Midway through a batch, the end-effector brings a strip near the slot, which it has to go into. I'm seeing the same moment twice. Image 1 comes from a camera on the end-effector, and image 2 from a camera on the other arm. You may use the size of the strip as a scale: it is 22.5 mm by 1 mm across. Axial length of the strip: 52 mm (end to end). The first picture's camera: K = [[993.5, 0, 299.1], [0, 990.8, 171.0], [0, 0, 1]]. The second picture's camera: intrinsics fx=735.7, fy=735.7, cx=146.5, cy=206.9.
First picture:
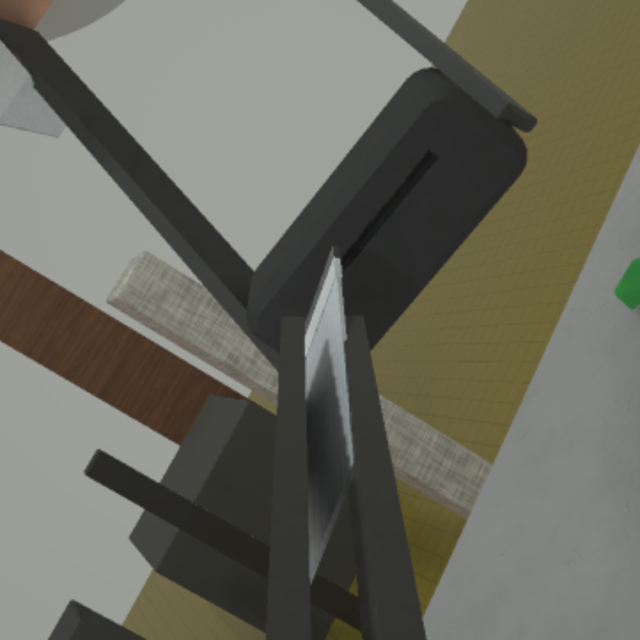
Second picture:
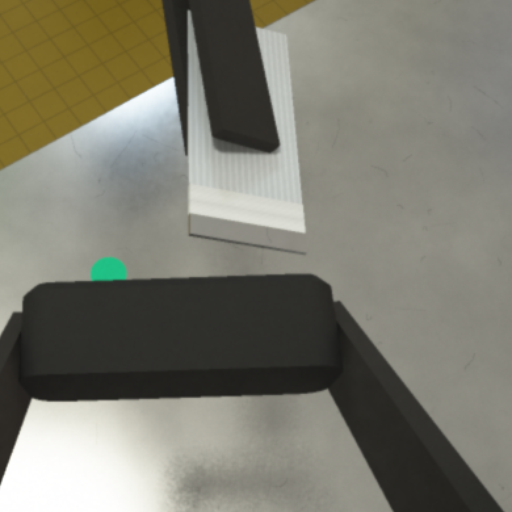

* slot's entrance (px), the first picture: (386, 212)
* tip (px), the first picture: (313, 310)
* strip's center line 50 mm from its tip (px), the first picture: (320, 537)
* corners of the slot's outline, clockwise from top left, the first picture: (429, 151), (438, 158), (345, 271), (336, 264)
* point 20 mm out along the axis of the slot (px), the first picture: (397, 259)
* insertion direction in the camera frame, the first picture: [0.01, -0.28, 0.96]
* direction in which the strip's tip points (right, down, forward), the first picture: [0.00, -0.35, 0.94]
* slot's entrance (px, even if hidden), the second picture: (150, 290)
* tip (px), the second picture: (248, 244)
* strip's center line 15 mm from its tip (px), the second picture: (245, 172)
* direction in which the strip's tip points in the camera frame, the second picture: [-0.02, 0.87, -0.49]
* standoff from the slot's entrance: 7.5 mm
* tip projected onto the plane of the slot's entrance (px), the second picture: (252, 284)
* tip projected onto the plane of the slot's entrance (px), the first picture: (313, 291)
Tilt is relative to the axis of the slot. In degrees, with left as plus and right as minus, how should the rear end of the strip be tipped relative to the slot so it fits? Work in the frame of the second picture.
+2°
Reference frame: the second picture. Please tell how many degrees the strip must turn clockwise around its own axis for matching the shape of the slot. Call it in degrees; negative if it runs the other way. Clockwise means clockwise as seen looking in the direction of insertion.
19
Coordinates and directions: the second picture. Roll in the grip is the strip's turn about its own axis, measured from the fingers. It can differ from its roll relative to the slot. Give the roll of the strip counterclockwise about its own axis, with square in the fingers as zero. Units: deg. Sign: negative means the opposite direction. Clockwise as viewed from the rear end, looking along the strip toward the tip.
-18
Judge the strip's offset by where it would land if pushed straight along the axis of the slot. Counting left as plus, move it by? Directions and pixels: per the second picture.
17.6 mm
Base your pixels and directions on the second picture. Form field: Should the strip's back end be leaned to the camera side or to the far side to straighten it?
The back end should be leaned 3° to the camera side.
